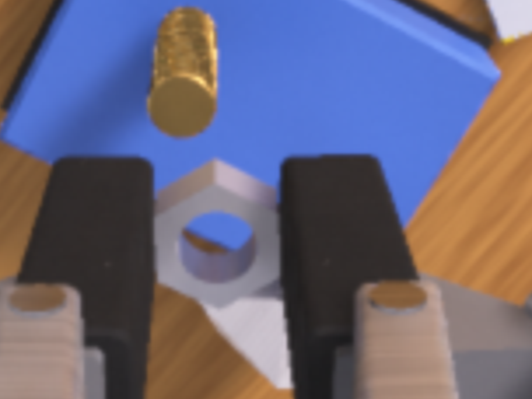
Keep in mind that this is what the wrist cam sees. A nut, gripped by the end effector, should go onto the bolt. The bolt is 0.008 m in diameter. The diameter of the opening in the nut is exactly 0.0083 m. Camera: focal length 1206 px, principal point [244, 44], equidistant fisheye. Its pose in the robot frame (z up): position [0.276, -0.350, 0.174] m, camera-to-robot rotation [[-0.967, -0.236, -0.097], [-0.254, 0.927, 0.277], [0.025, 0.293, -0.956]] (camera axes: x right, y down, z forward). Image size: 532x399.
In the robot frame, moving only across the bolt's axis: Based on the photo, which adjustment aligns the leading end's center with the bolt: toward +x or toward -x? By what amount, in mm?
6 mm +x

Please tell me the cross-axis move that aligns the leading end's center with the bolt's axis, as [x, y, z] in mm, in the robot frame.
[6.3, -8.8, 0.0]

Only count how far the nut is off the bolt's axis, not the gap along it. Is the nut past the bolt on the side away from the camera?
Yes

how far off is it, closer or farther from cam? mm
farther, 10 mm

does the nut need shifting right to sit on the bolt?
no

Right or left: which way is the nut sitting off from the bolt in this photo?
right

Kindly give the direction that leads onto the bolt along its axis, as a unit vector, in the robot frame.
[0.00, 0.00, -1.00]

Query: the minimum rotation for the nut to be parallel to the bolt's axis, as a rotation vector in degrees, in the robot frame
[0, 0, 0]

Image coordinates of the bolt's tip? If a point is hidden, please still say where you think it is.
[181, 107]

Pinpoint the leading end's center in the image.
[216, 220]

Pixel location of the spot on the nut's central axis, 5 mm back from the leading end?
[217, 240]

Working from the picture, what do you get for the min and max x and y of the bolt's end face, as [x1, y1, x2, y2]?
[147, 74, 215, 139]

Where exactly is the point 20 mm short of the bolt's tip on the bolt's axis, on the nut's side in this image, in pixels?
[176, 178]

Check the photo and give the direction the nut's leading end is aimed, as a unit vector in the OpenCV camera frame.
[-0.02, -0.29, 0.96]

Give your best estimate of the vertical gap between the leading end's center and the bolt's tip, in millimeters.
8

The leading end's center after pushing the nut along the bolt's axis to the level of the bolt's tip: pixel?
[216, 190]

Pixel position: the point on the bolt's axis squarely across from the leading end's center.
[179, 133]

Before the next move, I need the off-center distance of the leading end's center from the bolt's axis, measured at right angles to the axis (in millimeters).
11
